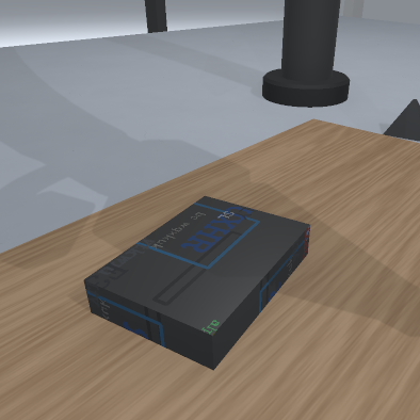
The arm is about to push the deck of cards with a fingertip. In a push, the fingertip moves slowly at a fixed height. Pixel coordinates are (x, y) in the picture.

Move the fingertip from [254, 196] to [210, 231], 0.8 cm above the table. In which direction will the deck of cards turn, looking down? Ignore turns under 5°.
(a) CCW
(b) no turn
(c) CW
a
